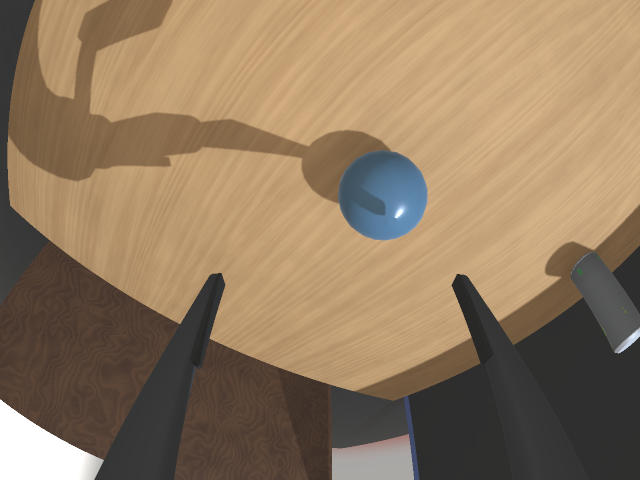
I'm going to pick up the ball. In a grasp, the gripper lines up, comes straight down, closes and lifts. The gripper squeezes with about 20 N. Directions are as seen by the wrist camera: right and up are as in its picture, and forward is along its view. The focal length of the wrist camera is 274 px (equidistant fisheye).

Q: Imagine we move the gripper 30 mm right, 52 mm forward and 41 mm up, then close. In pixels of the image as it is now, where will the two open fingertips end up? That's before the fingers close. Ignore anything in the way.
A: (302, 199) and (457, 204)

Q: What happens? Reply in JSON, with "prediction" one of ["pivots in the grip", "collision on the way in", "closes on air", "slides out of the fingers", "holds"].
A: {"prediction": "holds"}
